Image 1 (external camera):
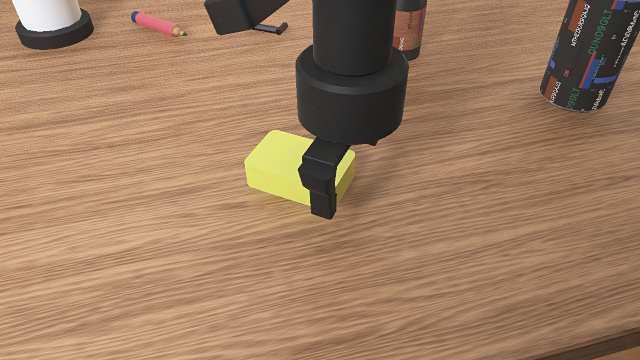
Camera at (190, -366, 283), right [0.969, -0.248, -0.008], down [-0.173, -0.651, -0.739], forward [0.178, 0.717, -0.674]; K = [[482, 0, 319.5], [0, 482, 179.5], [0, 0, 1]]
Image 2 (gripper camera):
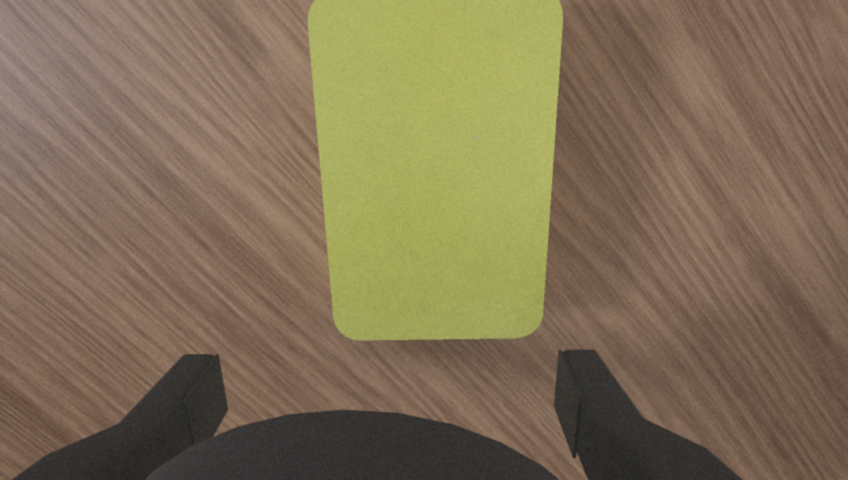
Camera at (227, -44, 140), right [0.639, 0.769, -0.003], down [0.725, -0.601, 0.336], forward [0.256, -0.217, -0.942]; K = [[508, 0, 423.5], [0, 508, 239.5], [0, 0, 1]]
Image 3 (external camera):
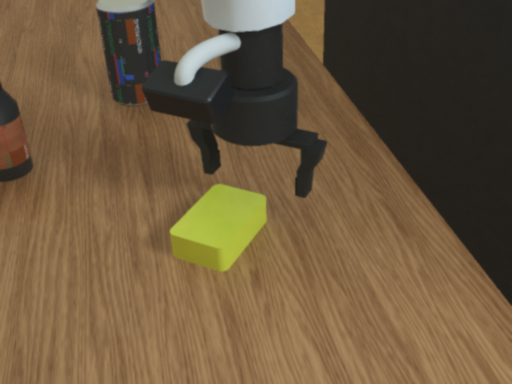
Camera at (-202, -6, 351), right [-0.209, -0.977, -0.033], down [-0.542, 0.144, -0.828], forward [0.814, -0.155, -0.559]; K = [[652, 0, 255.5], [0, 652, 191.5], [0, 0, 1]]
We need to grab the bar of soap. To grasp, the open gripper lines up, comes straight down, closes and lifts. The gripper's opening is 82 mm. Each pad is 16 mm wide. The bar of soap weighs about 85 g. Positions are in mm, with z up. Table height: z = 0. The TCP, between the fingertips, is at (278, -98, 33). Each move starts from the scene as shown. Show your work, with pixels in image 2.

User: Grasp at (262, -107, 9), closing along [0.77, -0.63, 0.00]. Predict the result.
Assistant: Open fingertips: (324, 166) and (343, 424)
Their height above the table: 9 mm
Way in: a finger hits the bar of soap at (321, 176).
Answer: A finger hits the bar of soap on the way in.

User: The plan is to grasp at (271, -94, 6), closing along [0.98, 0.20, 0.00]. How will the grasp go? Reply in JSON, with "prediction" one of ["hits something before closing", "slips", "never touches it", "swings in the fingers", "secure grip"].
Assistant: Open fingertips: (270, 215) and (494, 374)
Their height above the table: 6 mm
Way in: clear.
The fingers overlap it by 18 mm from their tips.
They meet a corner or a slope.
That's too steep for friction to hold.
Answer: {"prediction": "slips"}

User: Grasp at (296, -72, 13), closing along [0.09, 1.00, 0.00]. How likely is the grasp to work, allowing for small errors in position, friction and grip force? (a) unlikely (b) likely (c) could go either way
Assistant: Open fingertips: (387, 396) and (636, 251)
Their height above the table: 13 mm
Way in: clear.
The fingers overlap it by 11 mm from their tips.
They meet a corner or a slope.
That's too steep for friction to hold.
Answer: a
